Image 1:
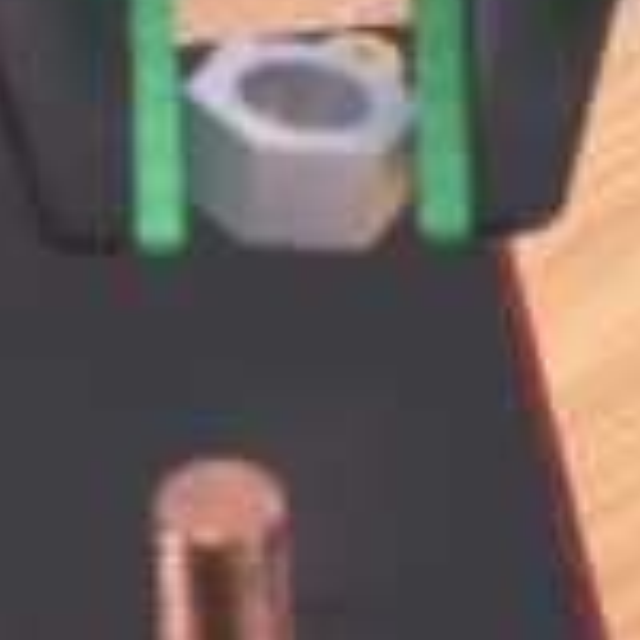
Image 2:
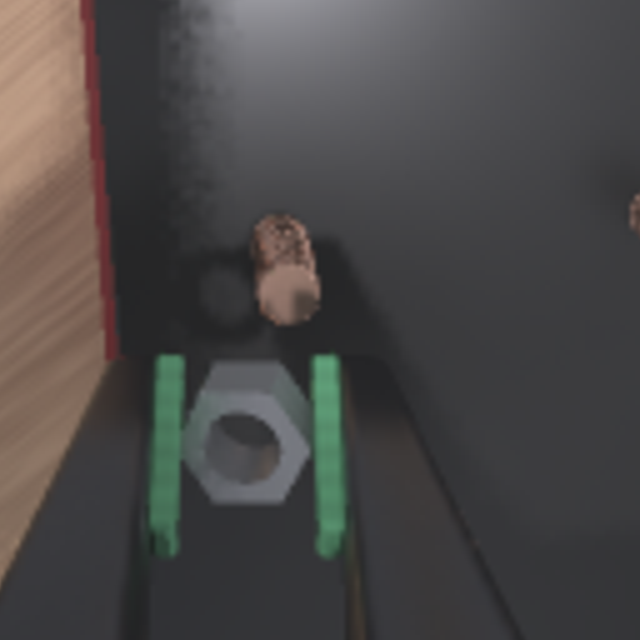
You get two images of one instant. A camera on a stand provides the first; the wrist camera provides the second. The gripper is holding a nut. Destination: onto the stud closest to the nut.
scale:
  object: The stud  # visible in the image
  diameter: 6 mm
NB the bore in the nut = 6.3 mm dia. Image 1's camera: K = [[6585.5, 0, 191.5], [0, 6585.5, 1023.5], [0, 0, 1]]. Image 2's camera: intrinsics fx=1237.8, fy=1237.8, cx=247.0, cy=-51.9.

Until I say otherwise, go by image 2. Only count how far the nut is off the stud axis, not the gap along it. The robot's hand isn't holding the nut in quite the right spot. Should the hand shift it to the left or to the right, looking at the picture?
It should shift it to the right.

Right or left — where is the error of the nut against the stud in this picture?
Left

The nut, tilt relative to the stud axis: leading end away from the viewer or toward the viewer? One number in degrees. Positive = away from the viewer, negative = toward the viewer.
-4

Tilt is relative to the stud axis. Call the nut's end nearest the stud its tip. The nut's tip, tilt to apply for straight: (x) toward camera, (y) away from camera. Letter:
y

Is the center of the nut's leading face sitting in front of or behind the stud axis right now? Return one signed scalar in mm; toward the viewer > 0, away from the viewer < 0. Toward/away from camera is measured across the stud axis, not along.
-4.6

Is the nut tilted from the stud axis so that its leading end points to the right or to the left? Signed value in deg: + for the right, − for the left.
12

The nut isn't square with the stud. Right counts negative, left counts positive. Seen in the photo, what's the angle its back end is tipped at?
12°
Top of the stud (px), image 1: (219, 497)
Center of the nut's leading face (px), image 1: (287, 195)
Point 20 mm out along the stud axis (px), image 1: (199, 138)
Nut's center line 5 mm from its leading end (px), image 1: (304, 97)
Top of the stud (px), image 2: (289, 295)
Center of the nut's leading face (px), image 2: (252, 412)
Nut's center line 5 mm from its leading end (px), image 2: (242, 447)
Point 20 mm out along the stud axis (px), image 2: (305, 392)
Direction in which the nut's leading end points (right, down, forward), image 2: [0.17, -0.19, 0.97]
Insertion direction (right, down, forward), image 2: [-0.03, -0.10, 0.99]
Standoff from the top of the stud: 13.0 mm
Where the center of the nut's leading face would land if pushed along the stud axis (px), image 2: (247, 347)
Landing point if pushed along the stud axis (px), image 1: (297, 423)

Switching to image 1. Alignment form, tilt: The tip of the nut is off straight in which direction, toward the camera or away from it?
The tip is off straight by 6° toward the camera.
